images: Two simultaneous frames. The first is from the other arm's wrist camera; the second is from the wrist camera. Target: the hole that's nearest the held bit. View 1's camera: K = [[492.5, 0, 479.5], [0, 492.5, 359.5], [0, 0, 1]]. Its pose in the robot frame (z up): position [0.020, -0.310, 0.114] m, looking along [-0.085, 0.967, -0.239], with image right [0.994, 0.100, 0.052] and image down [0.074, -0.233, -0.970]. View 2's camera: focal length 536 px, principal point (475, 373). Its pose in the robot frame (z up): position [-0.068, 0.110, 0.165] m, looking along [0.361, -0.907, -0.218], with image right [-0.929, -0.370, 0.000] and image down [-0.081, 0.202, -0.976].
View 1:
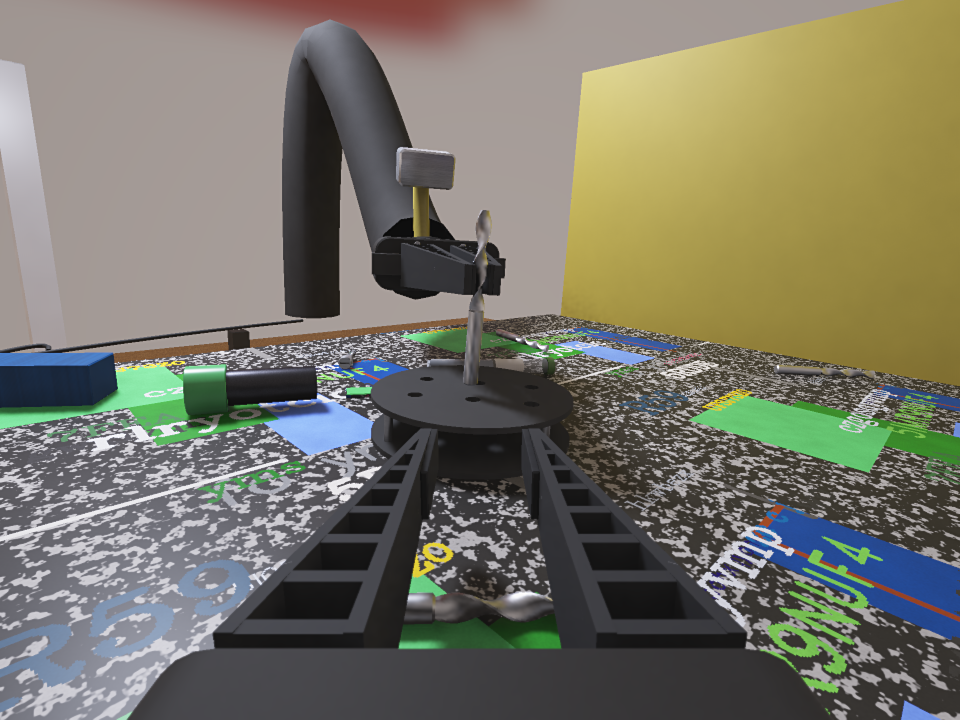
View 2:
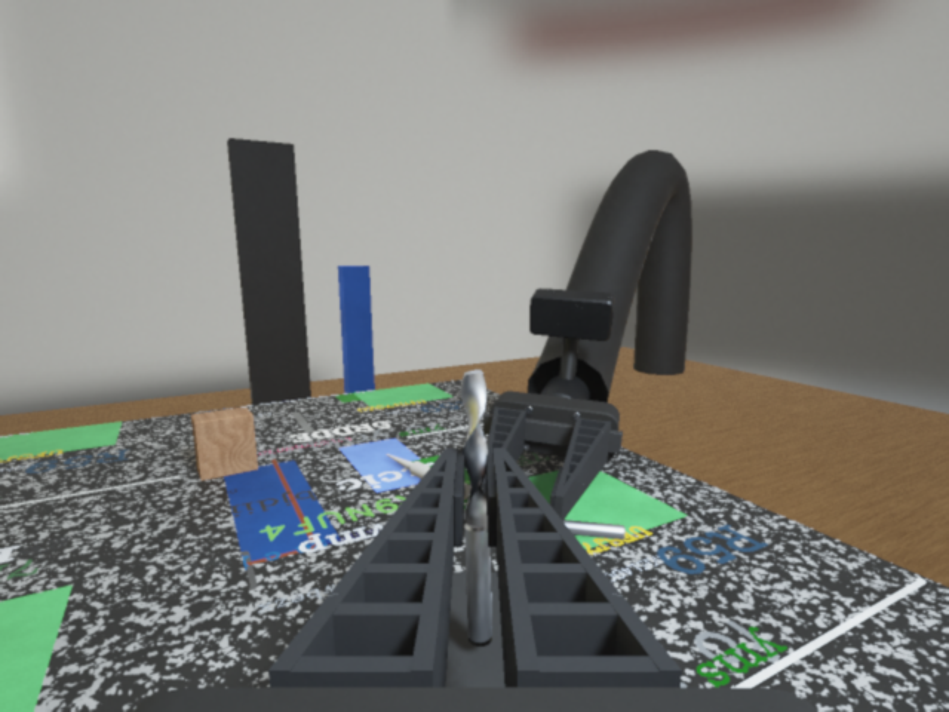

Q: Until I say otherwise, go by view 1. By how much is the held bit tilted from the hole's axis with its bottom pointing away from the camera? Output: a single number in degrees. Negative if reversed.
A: 1.8

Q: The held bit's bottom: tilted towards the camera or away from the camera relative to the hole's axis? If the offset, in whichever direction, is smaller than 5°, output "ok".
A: ok

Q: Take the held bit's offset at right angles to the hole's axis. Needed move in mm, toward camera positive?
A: 7 mm

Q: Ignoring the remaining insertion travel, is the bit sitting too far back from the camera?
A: Yes.

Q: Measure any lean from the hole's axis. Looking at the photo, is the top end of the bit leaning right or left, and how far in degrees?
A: Right, 2.0°
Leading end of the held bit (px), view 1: (470, 383)
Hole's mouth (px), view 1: (472, 399)
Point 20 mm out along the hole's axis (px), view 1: (474, 364)
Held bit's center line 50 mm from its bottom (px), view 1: (477, 296)
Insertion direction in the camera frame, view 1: [-0.05, 0.97, 0.24]
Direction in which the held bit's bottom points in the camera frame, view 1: [-0.09, 0.96, 0.27]
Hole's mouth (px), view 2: (480, 638)
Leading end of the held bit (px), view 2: (480, 636)
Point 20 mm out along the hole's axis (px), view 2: (480, 590)
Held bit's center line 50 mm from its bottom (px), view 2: (476, 502)
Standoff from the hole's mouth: 7 mm
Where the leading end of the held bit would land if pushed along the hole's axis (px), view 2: (480, 653)
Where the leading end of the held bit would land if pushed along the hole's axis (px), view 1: (469, 395)
